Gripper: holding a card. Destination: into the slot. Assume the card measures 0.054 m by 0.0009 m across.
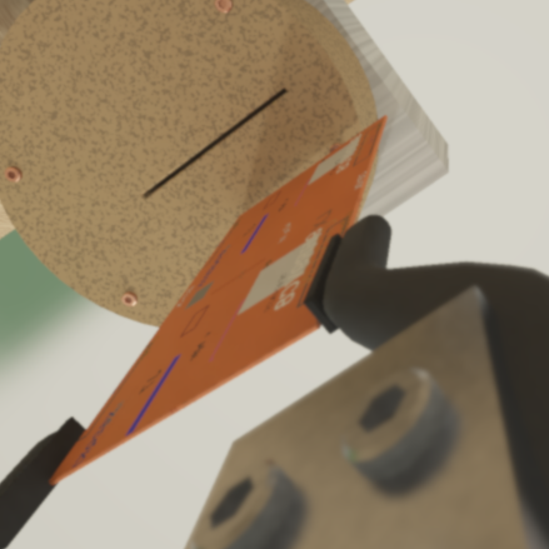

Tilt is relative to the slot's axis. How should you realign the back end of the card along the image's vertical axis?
Tilt it up

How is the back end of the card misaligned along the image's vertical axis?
Tilted down

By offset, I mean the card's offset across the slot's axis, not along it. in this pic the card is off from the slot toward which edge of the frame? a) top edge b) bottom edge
b

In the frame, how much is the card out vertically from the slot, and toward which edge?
5.7 mm, toward the bottom edge

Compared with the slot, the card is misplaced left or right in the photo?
Right

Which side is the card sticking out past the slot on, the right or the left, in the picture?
right

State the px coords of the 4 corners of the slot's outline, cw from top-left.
(143, 193), (281, 89), (284, 93), (147, 196)

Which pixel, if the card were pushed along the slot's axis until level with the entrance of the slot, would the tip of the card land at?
(313, 165)

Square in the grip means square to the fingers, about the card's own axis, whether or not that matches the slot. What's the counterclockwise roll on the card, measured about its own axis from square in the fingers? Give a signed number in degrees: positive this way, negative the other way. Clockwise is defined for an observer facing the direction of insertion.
+1

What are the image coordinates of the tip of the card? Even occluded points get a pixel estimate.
(310, 168)

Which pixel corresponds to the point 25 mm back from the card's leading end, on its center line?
(286, 210)

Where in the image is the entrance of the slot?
(212, 144)

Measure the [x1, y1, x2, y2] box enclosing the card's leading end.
[243, 117, 383, 215]
